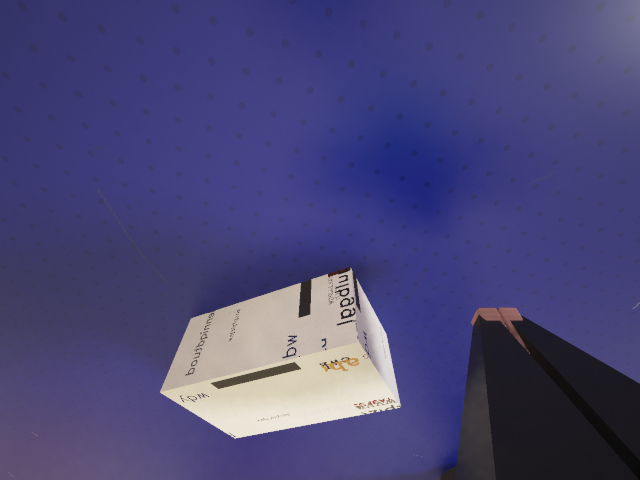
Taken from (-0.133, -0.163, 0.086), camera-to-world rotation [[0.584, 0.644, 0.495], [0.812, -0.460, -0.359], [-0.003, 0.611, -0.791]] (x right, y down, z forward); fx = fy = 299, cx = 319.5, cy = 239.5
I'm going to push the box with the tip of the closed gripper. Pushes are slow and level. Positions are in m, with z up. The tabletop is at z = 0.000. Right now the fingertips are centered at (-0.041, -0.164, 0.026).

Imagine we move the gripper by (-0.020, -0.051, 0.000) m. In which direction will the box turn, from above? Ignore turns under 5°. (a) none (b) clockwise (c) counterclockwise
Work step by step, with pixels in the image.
The push goes from (492, 314) to (322, 340).
In the image, it goes mostly left.
The center of mass is at (287, 359). Projected to the push's height, it's at (285, 381).
The push's line passes above the center of mass.
Pushing left, above the center of mass, turns it counterclockwise.
Answer: c
